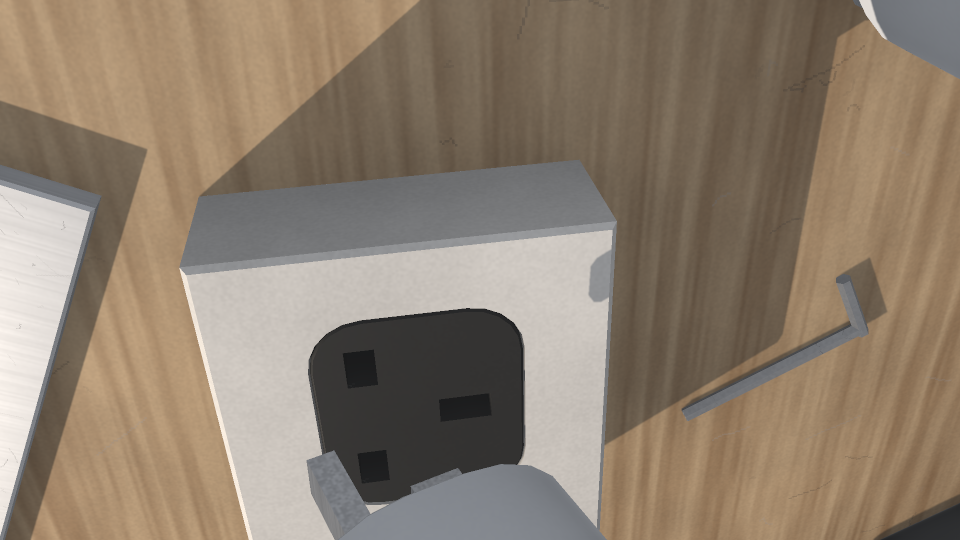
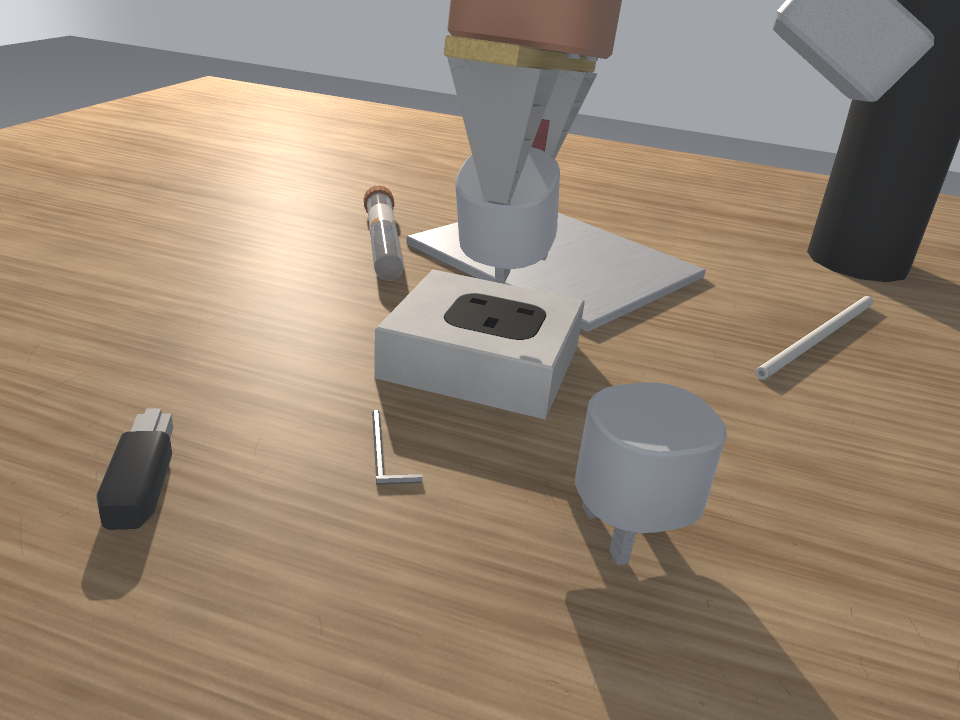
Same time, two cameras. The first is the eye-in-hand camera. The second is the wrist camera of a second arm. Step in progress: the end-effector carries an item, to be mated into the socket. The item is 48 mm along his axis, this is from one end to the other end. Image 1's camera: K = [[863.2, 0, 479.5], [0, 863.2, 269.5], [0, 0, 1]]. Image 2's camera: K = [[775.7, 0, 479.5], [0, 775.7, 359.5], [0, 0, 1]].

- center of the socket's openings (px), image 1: (422, 412)
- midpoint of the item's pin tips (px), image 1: (388, 501)
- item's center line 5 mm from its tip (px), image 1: (402, 524)
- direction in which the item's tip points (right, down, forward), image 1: [-0.48, -0.46, 0.75]
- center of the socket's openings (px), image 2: (495, 315)
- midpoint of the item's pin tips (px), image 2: (508, 266)
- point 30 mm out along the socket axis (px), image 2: (502, 251)
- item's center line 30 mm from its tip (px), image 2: (508, 210)
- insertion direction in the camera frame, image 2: [-0.08, 0.86, 0.50]
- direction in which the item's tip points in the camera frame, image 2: [0.03, 0.65, 0.75]
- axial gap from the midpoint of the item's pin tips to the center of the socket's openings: 21 mm
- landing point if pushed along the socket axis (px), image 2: (503, 309)
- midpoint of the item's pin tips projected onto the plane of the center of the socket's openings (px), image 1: (380, 411)
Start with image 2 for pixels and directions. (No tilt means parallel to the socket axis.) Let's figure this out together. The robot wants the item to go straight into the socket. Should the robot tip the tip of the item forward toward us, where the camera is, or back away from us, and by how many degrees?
Forward toward us, 19 degrees.
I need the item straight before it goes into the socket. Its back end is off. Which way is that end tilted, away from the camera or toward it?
Toward the camera.
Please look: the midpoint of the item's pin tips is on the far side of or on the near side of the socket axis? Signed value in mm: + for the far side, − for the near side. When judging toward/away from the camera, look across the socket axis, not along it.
6
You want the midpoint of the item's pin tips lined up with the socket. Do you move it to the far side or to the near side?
near side
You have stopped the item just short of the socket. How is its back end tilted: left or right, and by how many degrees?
Left, 5°
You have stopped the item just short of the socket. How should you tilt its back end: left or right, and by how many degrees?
Right, 5°
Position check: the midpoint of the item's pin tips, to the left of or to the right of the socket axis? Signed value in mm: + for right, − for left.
3
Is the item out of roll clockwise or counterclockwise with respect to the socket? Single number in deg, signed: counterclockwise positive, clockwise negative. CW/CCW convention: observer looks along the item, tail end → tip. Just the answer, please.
-2
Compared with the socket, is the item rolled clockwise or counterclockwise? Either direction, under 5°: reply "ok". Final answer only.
ok
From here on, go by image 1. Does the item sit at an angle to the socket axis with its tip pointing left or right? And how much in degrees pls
left, 20°
